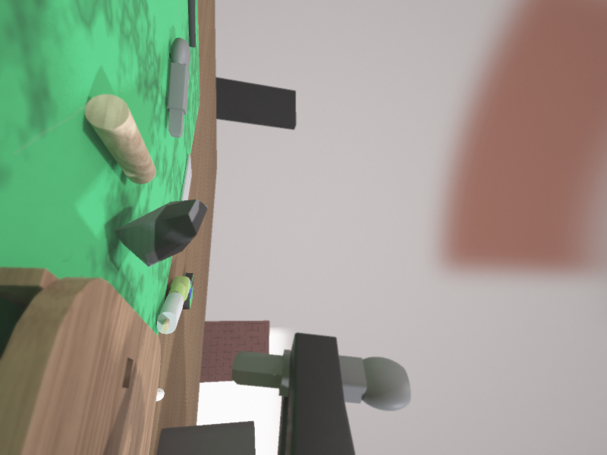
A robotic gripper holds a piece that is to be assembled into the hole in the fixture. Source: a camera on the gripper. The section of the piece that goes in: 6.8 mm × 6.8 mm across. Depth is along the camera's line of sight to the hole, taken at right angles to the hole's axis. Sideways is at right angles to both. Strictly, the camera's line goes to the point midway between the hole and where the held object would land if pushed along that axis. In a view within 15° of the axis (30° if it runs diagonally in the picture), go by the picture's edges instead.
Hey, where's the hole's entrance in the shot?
(128, 373)

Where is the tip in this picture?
(233, 367)

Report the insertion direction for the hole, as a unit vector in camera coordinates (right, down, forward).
[-0.97, -0.06, -0.24]

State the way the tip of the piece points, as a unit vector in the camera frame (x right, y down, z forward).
[-0.99, -0.14, -0.09]

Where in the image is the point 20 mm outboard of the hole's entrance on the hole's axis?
(206, 369)

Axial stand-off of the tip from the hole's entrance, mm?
27.4 mm

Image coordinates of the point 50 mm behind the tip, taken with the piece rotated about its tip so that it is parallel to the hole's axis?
(383, 360)

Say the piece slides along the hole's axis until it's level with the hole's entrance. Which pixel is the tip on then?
(133, 371)

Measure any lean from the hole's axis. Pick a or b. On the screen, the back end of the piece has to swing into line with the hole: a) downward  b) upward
b

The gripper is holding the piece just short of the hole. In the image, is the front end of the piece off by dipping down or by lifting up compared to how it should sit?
up

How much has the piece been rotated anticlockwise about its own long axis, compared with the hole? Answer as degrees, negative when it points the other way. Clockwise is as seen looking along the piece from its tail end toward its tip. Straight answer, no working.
-31

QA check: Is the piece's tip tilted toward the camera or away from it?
The tip is tilted 6° away from the camera.

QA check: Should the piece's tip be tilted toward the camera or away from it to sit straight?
The tip should be tilted 6° toward the camera.

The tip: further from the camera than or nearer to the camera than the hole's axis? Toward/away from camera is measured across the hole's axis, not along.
Further

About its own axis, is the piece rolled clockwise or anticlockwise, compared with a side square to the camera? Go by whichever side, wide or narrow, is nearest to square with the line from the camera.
Clockwise
